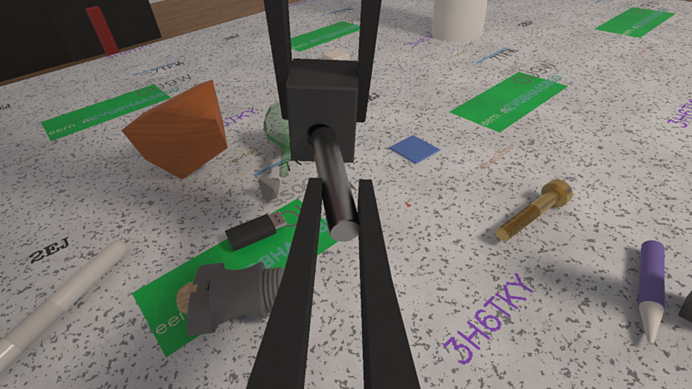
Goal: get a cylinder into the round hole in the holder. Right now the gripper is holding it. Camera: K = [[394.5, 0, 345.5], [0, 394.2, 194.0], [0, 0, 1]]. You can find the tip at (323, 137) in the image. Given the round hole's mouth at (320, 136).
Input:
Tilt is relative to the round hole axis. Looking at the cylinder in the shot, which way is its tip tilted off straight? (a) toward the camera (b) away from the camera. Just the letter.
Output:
a
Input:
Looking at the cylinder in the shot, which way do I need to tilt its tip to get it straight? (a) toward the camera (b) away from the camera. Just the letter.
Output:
b
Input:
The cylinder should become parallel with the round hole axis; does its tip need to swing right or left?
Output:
Right
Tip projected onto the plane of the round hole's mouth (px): (323, 136)
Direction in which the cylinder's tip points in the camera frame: [-0.18, -0.68, 0.71]
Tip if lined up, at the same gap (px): (319, 137)
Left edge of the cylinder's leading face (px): (311, 137)
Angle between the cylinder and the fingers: 16.5°
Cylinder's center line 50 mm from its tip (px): (340, 209)
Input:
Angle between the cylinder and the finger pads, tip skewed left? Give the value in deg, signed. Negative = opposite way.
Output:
10.7
